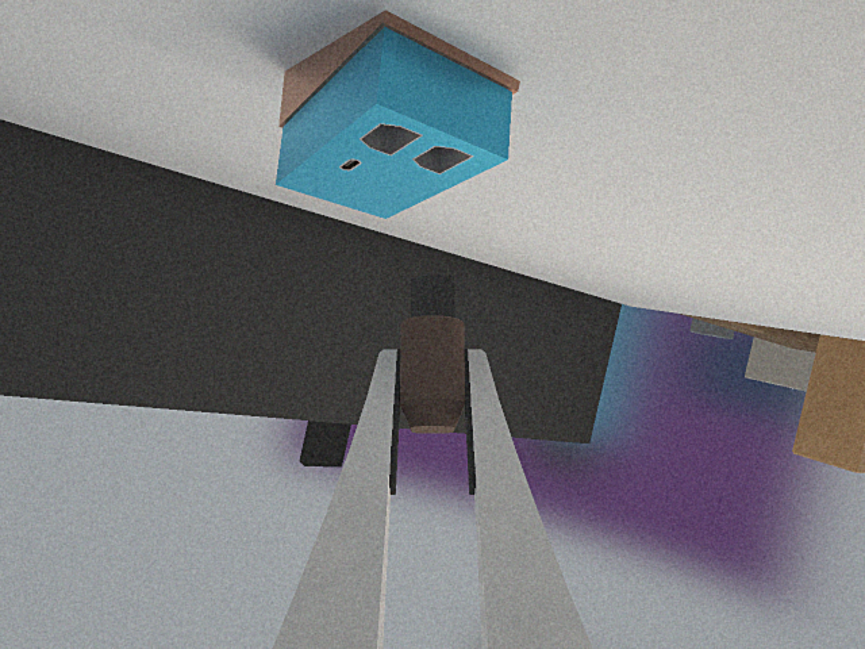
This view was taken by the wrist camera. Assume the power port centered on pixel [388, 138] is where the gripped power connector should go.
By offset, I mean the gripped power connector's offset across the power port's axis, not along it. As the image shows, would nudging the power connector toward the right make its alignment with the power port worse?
Yes
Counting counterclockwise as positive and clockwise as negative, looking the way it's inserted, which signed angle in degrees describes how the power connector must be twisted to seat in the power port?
-35.4°
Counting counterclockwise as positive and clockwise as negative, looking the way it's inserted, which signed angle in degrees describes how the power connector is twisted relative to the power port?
35.4°
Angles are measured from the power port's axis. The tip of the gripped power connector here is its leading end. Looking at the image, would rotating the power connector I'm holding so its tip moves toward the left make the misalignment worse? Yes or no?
Yes
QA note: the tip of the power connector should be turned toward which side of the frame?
Right
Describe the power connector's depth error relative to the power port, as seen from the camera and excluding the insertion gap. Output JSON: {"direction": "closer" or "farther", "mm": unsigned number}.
{"direction": "closer", "mm": 7}
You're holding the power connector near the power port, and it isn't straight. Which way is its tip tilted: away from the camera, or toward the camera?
away
